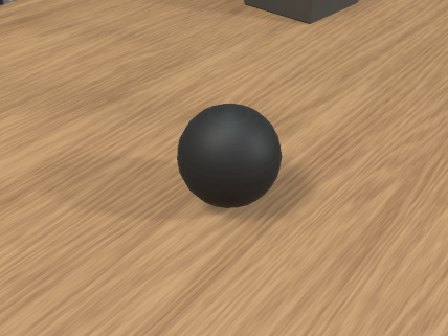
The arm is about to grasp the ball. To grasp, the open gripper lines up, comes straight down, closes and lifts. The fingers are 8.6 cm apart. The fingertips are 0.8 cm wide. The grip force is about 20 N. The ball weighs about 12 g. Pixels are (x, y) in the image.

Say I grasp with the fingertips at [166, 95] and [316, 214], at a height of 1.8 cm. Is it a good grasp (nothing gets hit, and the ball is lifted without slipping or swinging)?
Yes.
